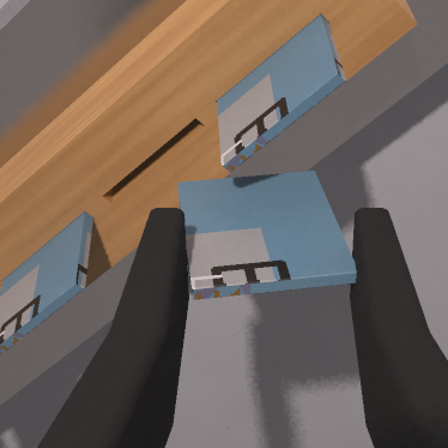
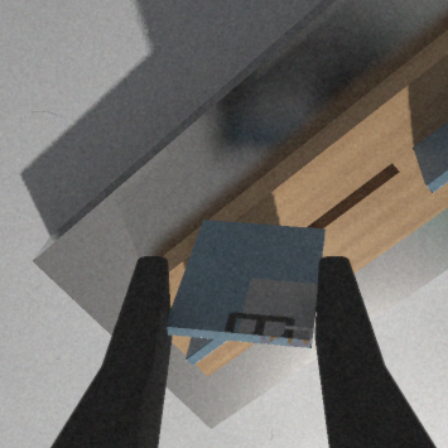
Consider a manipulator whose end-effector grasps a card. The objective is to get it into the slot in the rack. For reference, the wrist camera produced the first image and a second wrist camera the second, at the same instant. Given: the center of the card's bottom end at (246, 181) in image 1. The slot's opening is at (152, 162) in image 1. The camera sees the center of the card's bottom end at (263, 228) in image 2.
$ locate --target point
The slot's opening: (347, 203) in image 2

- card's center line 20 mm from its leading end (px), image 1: (263, 241)
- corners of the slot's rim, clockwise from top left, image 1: (102, 196), (195, 118), (205, 126), (112, 203)
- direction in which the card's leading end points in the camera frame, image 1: [-0.16, -0.44, 0.88]
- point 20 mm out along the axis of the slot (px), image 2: (351, 247)
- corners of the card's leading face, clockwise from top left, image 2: (203, 219), (325, 228), (325, 237), (203, 228)
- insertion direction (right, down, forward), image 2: [0.09, -0.41, 0.91]
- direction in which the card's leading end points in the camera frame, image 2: [0.16, -0.53, 0.83]
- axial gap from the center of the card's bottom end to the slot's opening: 10 mm
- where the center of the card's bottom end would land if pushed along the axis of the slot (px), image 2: (266, 208)
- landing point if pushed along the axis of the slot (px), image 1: (243, 149)
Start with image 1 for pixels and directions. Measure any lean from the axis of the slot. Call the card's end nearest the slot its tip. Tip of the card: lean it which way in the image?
Right
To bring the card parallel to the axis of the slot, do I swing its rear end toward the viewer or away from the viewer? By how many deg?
9° away
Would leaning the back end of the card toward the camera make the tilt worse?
Yes
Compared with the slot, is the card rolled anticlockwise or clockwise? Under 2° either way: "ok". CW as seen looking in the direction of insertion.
clockwise
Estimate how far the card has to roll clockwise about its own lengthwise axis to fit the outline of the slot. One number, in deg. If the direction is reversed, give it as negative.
-42
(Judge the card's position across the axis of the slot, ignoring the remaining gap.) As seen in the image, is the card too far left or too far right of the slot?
Too far right
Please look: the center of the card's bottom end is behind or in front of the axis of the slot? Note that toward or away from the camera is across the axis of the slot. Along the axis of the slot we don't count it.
in front
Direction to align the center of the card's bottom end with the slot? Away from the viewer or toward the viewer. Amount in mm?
2 mm away
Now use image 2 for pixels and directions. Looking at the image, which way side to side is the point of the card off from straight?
Right
